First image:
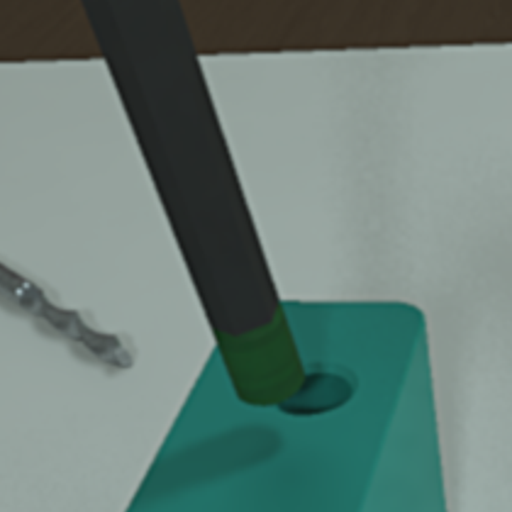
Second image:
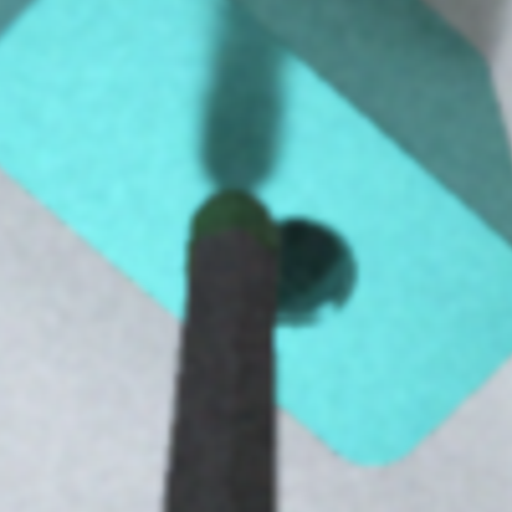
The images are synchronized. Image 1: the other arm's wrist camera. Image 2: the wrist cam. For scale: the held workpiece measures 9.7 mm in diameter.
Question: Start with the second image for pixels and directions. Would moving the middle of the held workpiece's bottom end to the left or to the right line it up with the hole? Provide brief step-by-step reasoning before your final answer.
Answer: Leading end at (232, 230), hole at (296, 272)
Gap along the axis ≈ 7.5 mm
Pushed straight in, it lands at (232, 199)
Its miss has a component of 61.1 px to the left
Scale that way ≈ 9.17 px/mm
Offset = 61.1 / 9.17 = 6.7 mm
Answer: Right
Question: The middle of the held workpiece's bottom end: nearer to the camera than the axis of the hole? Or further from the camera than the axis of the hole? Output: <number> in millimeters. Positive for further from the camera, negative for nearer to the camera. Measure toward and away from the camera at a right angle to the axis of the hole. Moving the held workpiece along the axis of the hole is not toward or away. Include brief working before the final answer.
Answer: The second image: leading end at (232, 230), hole at (296, 272)
The first image: leading end at (272, 387), hole at (312, 388)
Let g be the gap along the axis, d the offset away from the second image's camera, and s the offset to the right in the second image
s ≈ -6.7 mm
In the second image it looks -4.6 mm out along the axis: 0.46 g + 0.89 d + 0.02 s = -4.6
In the first image it looks 1.0 mm out along the axis: 0.84 g + 0.23 d + 0.5 s = 1.0
Solving: g = 7.6 mm, d = -9.0 mm
Answer: -9.0
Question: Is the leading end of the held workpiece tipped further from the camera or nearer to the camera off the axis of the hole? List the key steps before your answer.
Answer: Leading end at (232, 230)
50 mm back along its center line: (222, 429)
If it were straight, that would be at (232, 502)
The difference has a component of 70.4 px nearer to the camera
At about 10.67 px/mm, that's 70.4 / 10.67 = 6.6 mm
Its back end leans asin(6.6 / 50) = 8° that way, so its leading end points further from the camera
Answer: Further
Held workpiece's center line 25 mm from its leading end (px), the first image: (214, 228)
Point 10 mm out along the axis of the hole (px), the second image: (298, 317)
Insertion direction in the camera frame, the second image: [0.01, -0.23, 0.97]
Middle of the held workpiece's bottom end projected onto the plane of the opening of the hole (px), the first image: (281, 432)
